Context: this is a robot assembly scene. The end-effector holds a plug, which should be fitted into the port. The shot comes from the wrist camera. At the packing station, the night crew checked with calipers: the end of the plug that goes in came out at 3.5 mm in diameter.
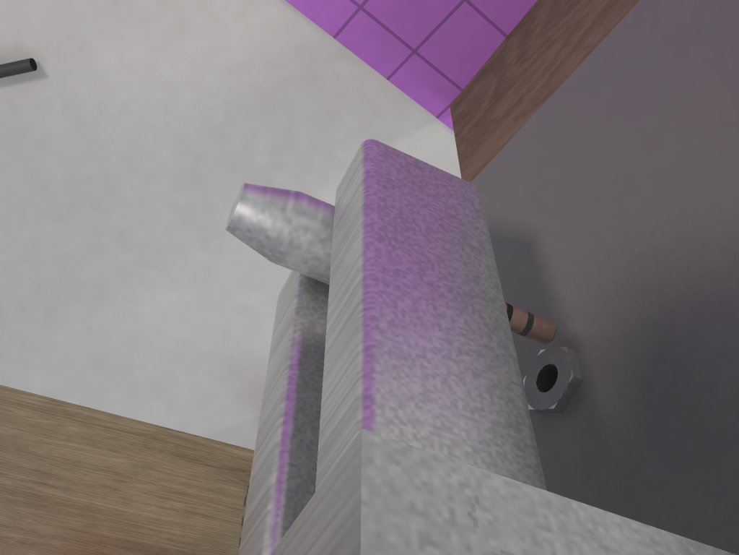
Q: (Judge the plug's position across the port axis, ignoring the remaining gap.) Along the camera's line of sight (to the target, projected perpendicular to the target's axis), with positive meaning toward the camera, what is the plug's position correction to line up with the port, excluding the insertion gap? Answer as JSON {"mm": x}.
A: {"mm": 3}

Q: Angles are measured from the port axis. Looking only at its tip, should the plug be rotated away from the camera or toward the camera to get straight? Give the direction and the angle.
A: Away from the camera, 7°

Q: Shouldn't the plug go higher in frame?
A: No

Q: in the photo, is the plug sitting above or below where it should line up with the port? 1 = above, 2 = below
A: 1

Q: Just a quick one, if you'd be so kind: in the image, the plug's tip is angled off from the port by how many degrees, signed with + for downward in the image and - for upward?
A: -3°

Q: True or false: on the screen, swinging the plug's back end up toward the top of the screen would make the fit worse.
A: False

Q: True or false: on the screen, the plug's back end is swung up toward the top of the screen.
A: False
